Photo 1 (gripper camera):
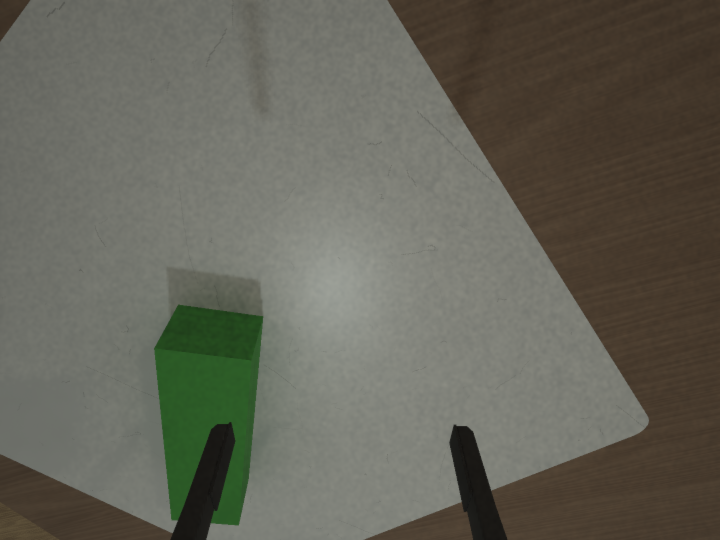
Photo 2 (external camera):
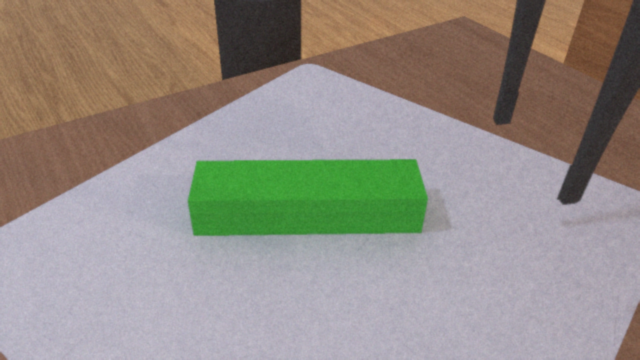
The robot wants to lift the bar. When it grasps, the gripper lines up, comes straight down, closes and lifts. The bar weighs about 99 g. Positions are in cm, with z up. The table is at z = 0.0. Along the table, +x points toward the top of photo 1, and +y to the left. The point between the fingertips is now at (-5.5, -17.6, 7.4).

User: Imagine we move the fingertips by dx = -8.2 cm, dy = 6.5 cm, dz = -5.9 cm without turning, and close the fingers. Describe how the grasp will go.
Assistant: It's held firmly, and lifts cleanly.

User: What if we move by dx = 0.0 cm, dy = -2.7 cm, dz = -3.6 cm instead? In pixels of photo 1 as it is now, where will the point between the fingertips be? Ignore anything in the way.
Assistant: (432, 332)

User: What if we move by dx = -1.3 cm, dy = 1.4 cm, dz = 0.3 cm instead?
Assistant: (287, 474)

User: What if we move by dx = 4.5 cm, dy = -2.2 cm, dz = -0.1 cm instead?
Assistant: (457, 279)

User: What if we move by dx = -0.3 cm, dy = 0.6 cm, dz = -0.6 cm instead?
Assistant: (319, 418)

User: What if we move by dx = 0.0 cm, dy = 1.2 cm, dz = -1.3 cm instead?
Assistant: (298, 391)

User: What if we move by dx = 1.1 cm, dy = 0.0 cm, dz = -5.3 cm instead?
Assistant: (345, 272)

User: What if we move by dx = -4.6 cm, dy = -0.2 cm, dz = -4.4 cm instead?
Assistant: (353, 405)
